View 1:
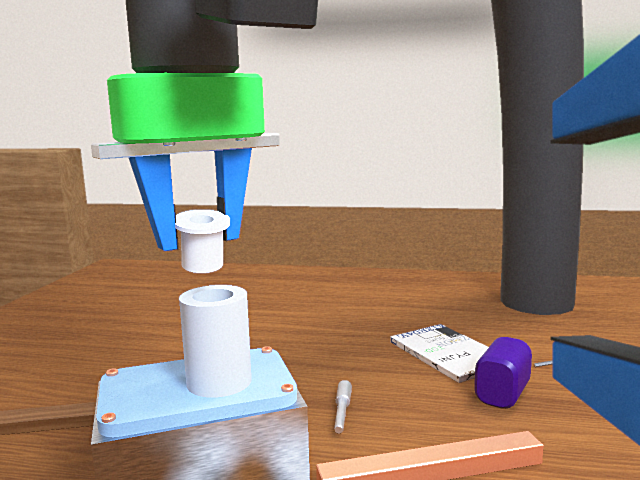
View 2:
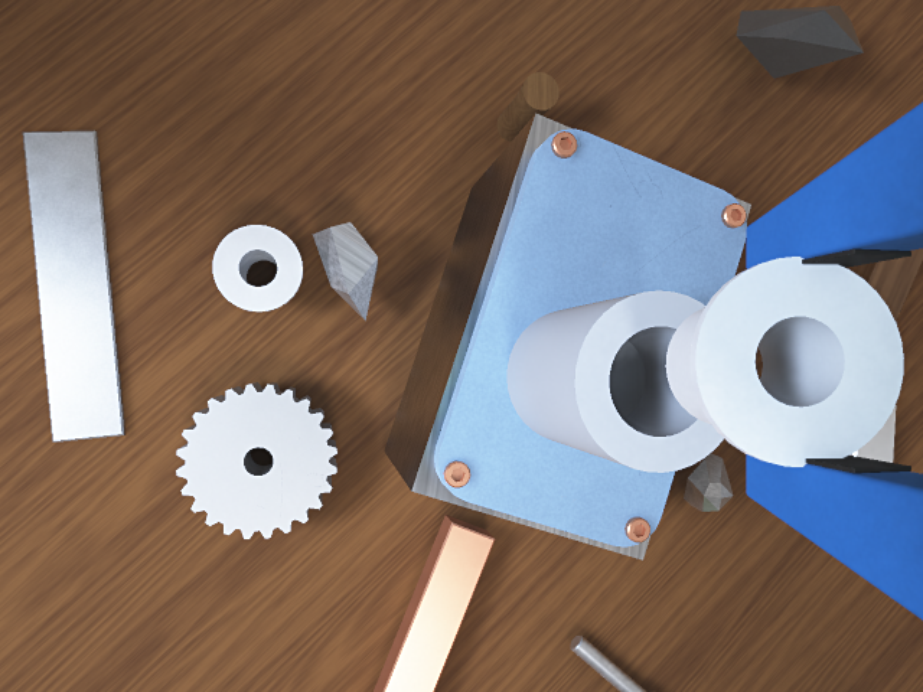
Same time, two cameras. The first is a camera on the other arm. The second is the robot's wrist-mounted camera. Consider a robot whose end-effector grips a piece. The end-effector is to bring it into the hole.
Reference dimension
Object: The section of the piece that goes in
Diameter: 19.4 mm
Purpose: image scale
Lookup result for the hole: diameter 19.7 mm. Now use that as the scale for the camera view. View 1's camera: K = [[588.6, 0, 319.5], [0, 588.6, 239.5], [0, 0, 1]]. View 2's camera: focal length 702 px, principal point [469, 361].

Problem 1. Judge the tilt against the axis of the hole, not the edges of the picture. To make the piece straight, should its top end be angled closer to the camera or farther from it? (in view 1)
It should be angled farther from the camera.

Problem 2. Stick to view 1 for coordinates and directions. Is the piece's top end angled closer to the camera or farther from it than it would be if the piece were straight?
It's angled closer to the camera.

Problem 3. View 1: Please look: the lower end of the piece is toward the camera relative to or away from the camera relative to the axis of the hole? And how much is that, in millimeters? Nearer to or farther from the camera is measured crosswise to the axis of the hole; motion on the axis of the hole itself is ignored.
Away, 1.7 mm

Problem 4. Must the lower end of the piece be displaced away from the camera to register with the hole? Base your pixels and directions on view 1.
No

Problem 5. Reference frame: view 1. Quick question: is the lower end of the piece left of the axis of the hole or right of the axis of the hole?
Left
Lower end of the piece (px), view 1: [202, 264]
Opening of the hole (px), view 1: [213, 295]
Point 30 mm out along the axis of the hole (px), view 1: [209, 235]
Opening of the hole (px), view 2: [661, 381]
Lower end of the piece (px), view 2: [727, 364]
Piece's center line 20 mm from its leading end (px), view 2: [788, 362]
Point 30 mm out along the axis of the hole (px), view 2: [765, 387]
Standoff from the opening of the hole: 15.6 mm
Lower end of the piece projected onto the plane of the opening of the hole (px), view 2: [678, 364]
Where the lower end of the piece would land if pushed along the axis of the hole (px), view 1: [204, 294]
